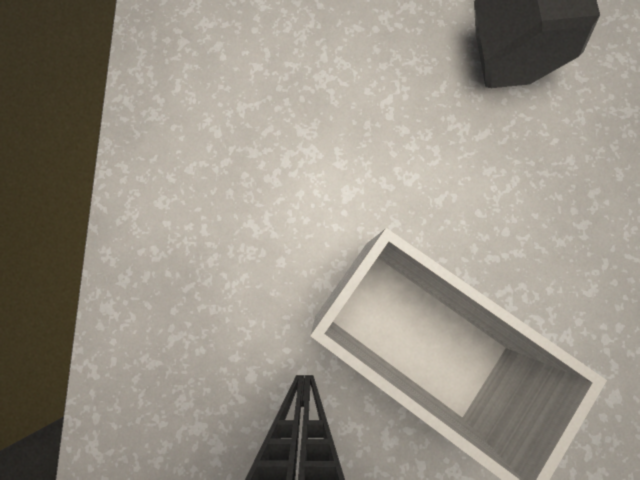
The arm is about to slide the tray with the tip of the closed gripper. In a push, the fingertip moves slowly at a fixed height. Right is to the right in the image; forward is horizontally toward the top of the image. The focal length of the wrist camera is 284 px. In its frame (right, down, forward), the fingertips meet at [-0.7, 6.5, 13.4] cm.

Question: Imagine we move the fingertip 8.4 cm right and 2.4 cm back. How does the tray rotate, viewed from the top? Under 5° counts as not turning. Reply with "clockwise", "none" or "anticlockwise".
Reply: anticlockwise
